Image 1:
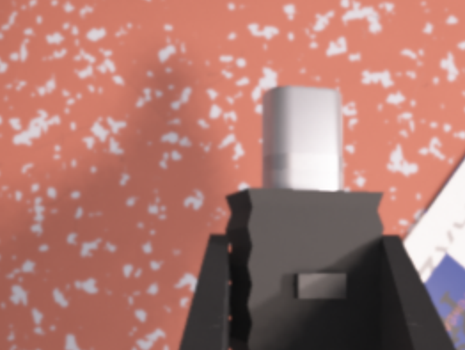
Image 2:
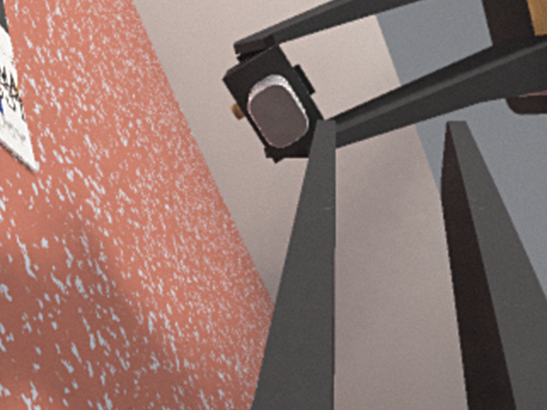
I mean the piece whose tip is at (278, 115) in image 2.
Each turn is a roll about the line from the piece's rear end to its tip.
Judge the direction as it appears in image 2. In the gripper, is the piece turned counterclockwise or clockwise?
counterclockwise
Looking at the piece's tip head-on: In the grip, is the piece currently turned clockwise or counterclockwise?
counterclockwise
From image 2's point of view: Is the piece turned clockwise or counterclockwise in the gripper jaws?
counterclockwise
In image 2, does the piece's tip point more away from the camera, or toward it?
toward
